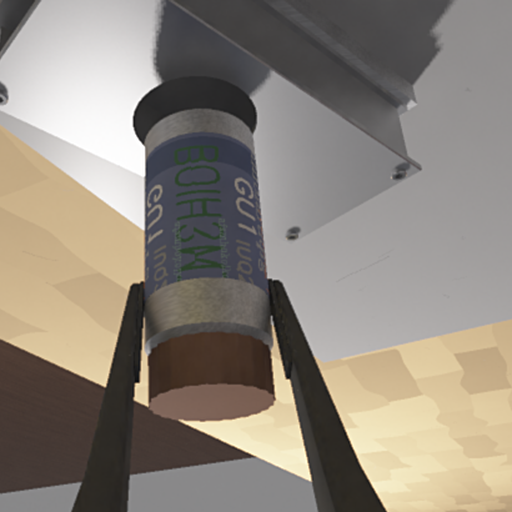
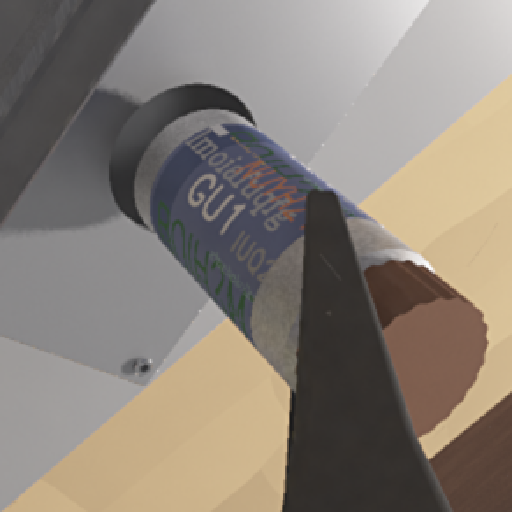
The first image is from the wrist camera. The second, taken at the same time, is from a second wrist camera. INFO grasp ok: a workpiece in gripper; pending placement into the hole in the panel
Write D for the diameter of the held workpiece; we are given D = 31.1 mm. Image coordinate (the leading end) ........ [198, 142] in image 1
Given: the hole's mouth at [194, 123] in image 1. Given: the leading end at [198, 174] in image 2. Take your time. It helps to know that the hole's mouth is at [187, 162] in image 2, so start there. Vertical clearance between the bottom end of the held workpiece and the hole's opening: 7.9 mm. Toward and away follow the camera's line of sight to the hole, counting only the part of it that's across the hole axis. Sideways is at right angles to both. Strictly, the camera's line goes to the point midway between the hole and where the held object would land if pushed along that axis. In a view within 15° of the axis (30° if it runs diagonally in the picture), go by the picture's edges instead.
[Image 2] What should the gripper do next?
It's lined up and straight, so push it straight in.
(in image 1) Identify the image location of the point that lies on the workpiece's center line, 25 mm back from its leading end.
[202, 215]
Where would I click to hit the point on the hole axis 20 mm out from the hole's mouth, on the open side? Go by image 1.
[197, 179]
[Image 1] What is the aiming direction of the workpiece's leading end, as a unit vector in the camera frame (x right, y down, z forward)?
[-0.03, -0.90, 0.44]
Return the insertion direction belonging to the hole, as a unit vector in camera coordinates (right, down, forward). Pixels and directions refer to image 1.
[-0.03, -0.90, 0.44]
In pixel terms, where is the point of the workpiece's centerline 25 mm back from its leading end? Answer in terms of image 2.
[254, 227]
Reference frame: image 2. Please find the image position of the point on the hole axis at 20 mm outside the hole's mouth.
[228, 201]
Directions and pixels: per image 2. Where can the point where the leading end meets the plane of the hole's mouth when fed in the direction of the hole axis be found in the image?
[182, 159]
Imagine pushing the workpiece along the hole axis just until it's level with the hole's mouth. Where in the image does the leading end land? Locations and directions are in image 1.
[197, 120]
